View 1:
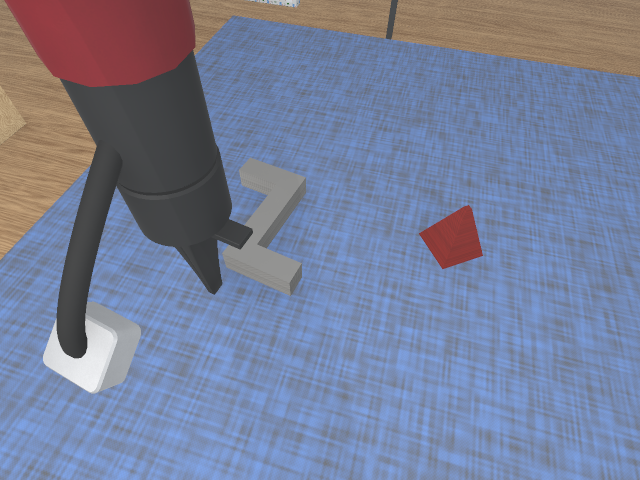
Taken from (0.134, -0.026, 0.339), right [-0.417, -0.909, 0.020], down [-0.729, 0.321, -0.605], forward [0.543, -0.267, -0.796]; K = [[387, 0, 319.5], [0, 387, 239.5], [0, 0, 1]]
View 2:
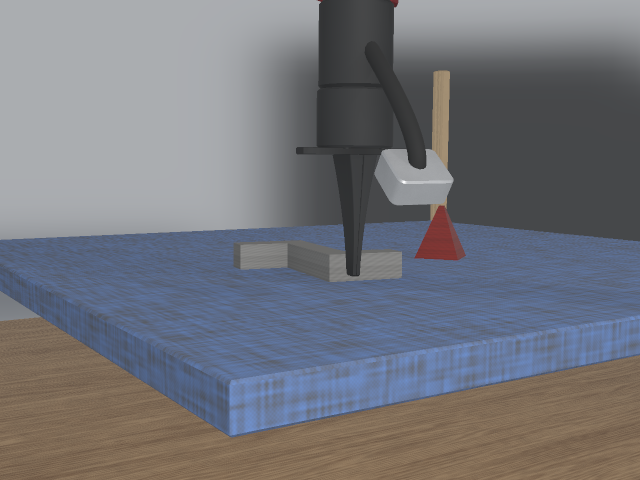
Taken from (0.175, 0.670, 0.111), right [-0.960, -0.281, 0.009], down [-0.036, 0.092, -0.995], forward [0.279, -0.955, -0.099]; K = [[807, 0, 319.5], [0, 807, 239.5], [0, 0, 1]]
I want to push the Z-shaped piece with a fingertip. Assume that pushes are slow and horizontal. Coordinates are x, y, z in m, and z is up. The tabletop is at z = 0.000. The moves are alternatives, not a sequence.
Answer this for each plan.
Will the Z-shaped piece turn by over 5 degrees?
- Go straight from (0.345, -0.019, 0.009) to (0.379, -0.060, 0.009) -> No.
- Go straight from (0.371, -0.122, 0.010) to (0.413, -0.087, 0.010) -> No.
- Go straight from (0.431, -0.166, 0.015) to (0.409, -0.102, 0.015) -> Yes.
